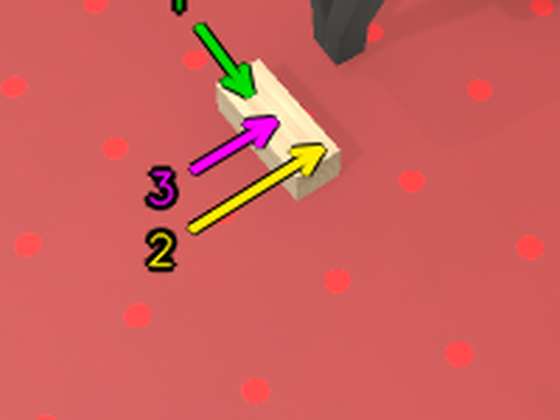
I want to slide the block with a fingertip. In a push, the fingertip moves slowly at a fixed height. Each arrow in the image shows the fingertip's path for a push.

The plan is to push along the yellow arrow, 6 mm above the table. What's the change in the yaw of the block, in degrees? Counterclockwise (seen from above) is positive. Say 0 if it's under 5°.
46
